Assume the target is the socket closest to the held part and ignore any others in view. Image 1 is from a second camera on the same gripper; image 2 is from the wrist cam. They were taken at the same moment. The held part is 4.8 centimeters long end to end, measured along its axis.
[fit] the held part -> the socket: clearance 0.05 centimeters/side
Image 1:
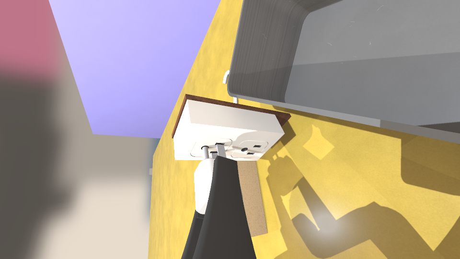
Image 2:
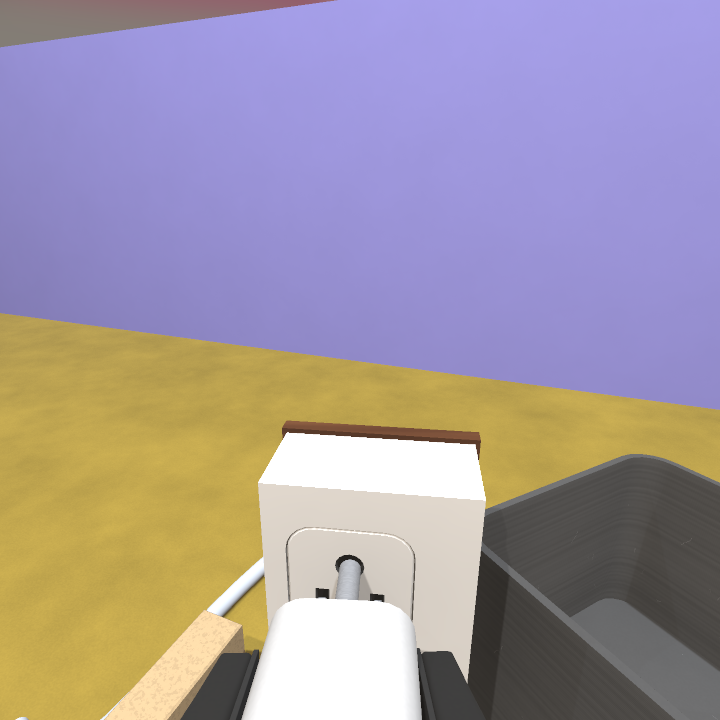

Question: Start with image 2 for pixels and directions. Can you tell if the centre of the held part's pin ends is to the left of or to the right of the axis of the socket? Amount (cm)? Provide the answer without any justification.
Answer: right, 0.02 cm
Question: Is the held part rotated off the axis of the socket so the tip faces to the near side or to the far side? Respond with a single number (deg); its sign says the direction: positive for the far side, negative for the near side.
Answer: 6
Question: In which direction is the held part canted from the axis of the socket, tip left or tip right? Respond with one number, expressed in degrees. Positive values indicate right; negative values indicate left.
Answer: -3
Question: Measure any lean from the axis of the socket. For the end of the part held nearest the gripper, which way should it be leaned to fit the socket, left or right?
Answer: left
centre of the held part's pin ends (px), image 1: (211, 148)
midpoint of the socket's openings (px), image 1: (211, 148)
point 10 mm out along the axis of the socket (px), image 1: (213, 158)
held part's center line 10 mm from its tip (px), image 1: (213, 158)
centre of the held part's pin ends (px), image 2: (350, 590)
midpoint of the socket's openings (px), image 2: (349, 587)
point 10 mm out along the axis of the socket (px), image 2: (342, 623)
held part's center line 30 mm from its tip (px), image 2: (337, 712)
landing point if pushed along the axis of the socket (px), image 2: (350, 587)
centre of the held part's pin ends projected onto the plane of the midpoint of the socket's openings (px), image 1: (211, 147)
